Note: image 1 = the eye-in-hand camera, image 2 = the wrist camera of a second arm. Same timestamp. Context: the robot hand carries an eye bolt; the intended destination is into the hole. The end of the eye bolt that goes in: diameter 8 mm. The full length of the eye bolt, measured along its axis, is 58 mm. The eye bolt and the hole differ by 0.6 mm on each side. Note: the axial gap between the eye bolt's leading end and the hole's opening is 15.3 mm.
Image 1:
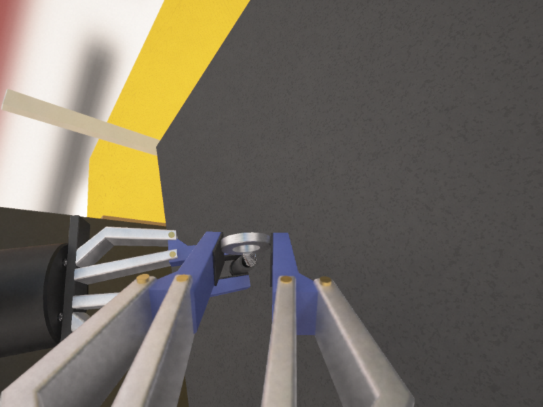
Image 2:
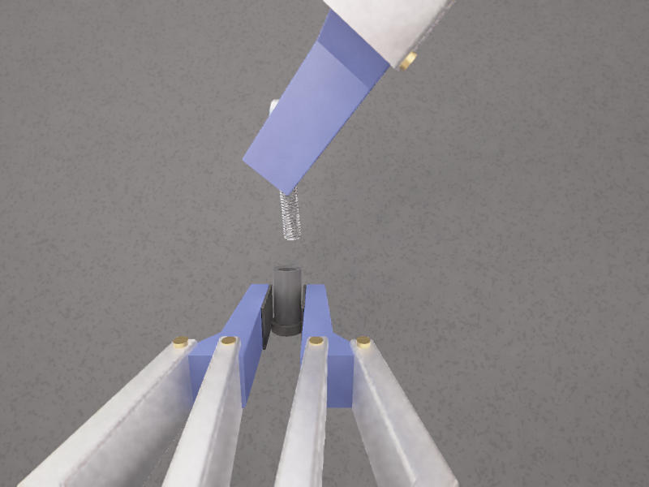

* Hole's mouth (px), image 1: [247, 261]
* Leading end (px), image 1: [251, 261]
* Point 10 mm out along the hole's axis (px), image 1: [251, 258]
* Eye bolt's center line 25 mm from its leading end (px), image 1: [248, 252]
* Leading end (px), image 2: [292, 236]
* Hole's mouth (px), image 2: [287, 268]
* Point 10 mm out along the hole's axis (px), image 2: [287, 247]
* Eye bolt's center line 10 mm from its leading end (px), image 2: [290, 216]
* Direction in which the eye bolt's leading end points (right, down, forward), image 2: [0.04, 0.88, 0.47]
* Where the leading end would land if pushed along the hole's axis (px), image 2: [292, 269]
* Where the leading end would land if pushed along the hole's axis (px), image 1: [245, 265]

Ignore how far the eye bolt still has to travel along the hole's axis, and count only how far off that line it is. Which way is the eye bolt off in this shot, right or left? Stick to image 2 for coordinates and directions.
It's off to the right.

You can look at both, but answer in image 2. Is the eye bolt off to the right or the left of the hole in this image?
The right

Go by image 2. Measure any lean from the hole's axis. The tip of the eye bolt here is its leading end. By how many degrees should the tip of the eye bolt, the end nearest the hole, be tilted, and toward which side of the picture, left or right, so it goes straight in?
5° to the left

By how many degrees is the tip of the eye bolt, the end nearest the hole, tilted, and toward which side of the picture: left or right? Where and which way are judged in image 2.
5° to the right

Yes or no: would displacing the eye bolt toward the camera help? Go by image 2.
No

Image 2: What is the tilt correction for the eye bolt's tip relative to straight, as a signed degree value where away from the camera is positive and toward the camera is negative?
-19°

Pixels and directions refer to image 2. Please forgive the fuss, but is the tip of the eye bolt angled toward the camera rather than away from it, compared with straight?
No
